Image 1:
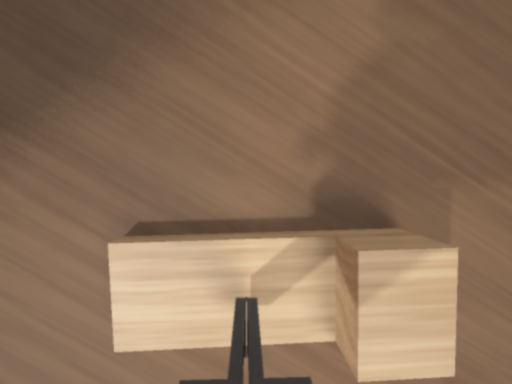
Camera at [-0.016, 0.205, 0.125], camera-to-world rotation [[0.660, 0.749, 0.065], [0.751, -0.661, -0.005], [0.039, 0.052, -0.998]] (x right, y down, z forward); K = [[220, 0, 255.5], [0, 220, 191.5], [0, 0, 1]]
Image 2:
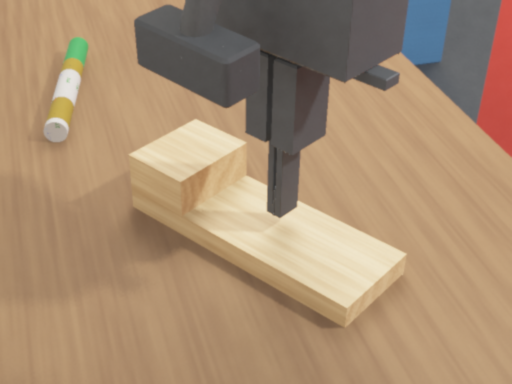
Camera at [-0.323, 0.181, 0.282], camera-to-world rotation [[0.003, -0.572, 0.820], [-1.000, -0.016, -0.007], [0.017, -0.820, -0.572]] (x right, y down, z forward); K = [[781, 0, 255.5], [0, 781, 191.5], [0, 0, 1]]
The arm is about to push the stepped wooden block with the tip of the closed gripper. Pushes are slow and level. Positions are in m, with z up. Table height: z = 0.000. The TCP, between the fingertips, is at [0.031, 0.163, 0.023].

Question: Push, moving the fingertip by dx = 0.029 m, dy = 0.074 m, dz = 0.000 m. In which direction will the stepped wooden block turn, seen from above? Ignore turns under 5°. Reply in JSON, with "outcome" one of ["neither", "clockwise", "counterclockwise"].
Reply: {"outcome": "neither"}
